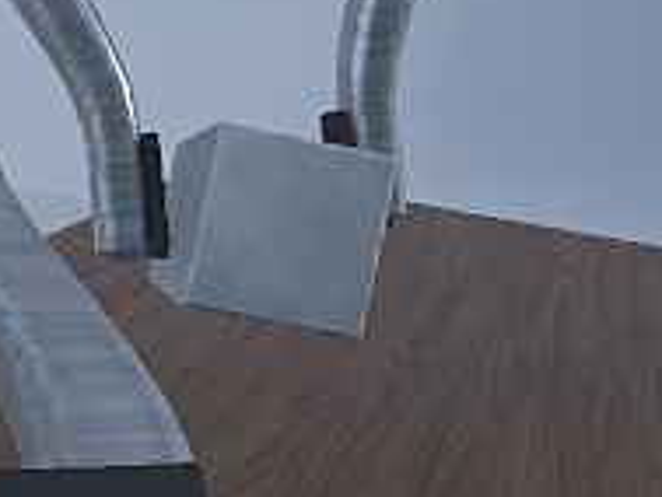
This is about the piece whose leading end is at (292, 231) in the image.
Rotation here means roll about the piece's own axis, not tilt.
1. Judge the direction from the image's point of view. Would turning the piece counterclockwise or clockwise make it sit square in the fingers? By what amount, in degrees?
counterclockwise, 18.0 deg
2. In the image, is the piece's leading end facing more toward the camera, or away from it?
toward
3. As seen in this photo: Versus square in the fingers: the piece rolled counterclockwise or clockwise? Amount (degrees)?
clockwise, 18.0 deg
